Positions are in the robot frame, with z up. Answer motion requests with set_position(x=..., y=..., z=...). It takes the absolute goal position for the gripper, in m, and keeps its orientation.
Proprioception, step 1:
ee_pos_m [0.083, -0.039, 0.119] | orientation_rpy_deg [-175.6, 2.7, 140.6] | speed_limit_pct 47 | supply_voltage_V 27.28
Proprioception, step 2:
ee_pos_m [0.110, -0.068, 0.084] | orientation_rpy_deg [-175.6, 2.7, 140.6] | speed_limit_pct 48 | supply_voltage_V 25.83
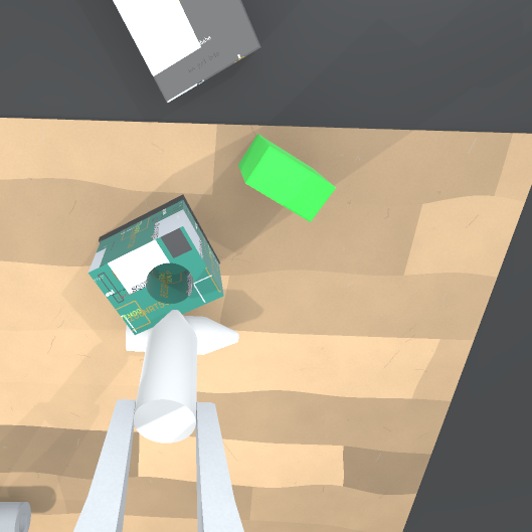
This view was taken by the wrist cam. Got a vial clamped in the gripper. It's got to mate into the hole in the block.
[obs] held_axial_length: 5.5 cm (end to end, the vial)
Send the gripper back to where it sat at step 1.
set_position(x=0.083, y=-0.039, z=0.119)

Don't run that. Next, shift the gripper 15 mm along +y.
set_position(x=0.110, y=-0.053, z=0.084)

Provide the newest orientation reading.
[-175.6, 2.7, 140.6]
